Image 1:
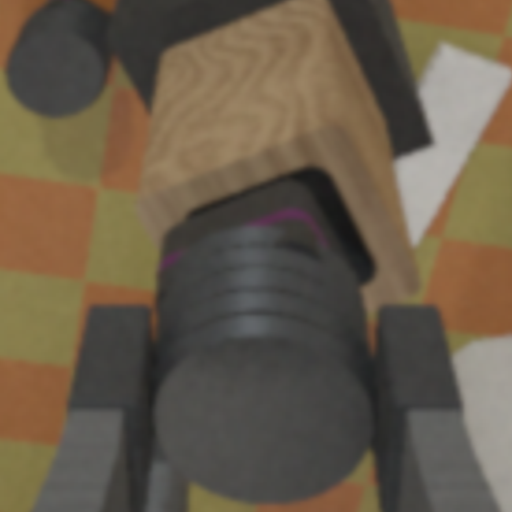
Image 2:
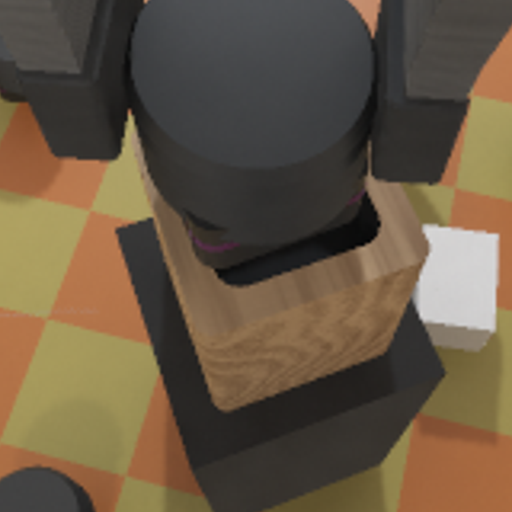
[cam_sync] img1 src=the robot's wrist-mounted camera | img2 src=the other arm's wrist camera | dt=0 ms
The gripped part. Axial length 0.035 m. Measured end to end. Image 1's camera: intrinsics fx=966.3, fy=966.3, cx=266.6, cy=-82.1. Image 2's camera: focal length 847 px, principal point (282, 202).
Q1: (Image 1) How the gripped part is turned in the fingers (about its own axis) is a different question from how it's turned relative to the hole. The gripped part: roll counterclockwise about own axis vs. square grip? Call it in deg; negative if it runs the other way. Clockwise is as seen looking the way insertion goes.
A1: +26

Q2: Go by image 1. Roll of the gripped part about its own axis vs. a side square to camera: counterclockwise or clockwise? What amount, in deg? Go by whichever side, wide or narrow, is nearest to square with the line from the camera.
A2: Counterclockwise, 25 deg

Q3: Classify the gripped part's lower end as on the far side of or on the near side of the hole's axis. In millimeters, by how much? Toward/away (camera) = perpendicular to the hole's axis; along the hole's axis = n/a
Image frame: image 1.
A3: Near side, 1 mm

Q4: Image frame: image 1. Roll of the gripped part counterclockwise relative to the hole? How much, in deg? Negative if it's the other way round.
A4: +1
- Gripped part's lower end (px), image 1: (261, 258)
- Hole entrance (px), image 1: (281, 248)
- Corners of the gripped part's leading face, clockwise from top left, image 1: (159, 230), (298, 174), (360, 285), (227, 336)
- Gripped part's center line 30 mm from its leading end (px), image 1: (263, 396)
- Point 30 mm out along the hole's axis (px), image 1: (286, 379)
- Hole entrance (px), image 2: (276, 191)
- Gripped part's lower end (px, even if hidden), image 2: (255, 175)
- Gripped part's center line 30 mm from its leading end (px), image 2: (252, 75)
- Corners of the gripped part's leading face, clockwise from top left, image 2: (153, 136), (298, 87), (361, 216), (206, 274)
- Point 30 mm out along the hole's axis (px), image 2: (277, 93)
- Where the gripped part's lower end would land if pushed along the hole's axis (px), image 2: (255, 185)
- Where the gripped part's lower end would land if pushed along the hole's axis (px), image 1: (261, 244)

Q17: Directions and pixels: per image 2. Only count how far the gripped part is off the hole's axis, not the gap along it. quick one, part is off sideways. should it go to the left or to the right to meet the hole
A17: to the right

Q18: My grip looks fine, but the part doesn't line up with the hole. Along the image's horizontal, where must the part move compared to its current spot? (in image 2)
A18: To the right of it.

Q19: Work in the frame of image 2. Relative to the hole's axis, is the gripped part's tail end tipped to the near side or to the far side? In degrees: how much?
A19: Near side, 1 deg
